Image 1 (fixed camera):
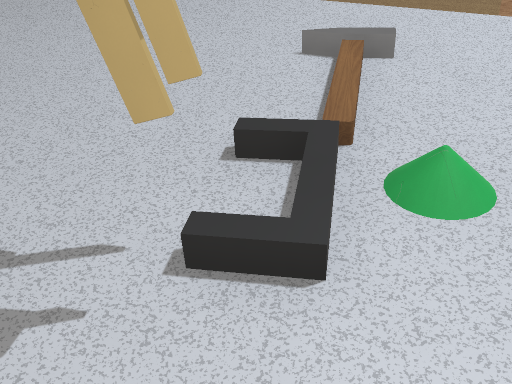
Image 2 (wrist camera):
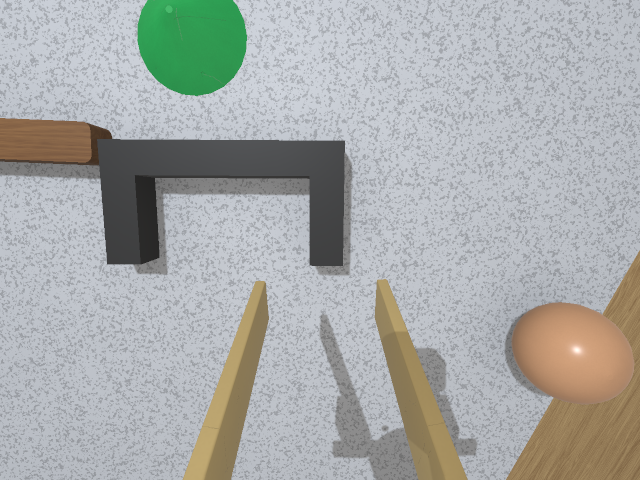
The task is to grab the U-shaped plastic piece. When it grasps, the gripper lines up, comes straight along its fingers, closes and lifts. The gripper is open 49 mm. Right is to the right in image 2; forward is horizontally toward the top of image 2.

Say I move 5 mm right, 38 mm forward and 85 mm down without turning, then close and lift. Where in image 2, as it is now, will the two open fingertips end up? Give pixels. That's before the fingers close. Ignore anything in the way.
(292, 209) and (362, 208)

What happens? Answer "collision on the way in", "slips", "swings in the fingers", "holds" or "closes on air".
holds
